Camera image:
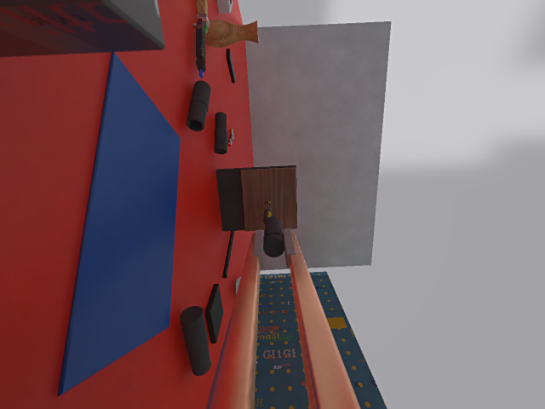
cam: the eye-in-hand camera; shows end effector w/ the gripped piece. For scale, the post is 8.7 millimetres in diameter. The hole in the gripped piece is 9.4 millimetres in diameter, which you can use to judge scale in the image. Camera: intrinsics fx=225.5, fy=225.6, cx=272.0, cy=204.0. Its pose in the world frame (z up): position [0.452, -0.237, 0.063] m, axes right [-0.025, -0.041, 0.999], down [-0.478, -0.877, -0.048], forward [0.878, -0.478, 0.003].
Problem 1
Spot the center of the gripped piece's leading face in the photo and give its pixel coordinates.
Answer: (272, 223)

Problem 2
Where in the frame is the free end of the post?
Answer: (267, 221)

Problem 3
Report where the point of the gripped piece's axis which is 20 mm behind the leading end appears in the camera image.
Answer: (273, 232)

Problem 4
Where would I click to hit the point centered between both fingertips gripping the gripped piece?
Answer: (273, 235)

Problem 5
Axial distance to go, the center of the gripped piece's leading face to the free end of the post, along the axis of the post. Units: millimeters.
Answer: Can't tell exactly at this size: probably 0 to 17 mm. A closer look would help.

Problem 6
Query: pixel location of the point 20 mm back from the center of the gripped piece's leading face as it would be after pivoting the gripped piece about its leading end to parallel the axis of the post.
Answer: (273, 232)

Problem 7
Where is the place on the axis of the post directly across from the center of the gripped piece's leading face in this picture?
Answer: (267, 225)

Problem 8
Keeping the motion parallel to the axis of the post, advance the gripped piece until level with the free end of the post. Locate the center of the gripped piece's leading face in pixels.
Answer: (272, 219)

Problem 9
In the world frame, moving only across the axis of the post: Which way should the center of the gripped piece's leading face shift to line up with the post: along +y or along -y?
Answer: -y

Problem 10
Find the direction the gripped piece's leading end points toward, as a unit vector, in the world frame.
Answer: [0.97, -0.23, 0.00]

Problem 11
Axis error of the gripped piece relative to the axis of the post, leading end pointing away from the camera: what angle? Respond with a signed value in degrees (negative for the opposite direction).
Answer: 0

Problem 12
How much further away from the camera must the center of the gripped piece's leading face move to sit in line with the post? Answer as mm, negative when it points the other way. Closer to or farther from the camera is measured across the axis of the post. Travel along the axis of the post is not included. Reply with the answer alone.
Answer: +2

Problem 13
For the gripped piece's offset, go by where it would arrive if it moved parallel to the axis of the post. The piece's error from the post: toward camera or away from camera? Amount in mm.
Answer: Toward camera, 2 mm.

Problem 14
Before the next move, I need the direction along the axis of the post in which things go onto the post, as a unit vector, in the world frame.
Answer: [0.97, -0.23, 0.00]

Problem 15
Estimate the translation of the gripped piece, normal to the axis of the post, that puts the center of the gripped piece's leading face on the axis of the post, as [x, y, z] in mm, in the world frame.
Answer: [-0.4, -1.8, -4.4]
